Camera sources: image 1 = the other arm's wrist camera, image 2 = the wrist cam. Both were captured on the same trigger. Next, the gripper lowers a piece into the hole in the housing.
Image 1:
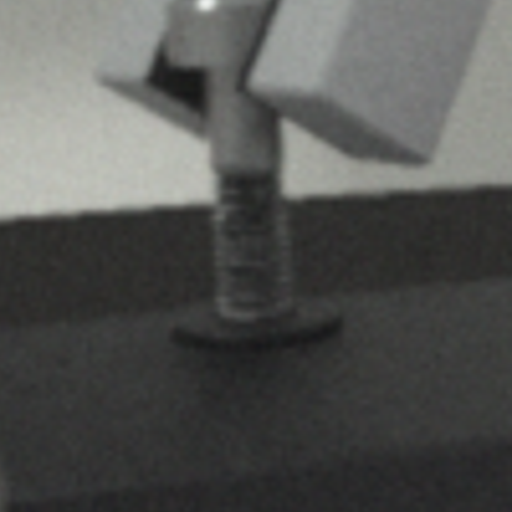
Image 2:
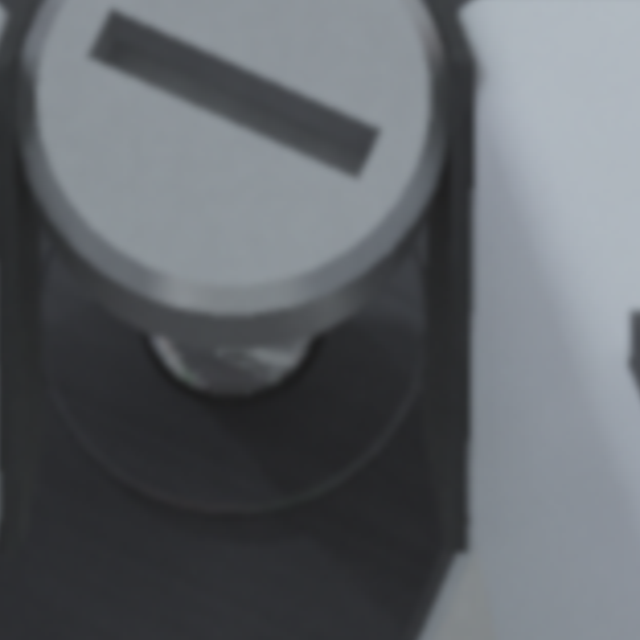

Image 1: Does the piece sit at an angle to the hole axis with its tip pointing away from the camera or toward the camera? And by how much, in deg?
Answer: 0 deg
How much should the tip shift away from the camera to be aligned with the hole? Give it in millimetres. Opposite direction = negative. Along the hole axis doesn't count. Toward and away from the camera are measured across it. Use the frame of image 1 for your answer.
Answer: +0.1
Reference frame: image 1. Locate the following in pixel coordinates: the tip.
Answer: [255, 312]
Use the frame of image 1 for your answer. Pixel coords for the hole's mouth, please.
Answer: [255, 313]
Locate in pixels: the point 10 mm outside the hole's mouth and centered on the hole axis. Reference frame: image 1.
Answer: [251, 239]
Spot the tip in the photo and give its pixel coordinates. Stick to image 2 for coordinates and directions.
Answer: [231, 312]
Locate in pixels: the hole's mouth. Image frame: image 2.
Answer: [233, 313]
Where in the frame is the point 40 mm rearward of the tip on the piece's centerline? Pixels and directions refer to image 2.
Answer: [233, 108]
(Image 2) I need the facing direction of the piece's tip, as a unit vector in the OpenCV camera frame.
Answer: [-0.01, 0.34, 0.94]
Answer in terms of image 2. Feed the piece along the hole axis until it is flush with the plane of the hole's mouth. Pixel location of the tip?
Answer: [231, 312]
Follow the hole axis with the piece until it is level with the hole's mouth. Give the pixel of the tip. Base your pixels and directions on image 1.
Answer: [256, 313]
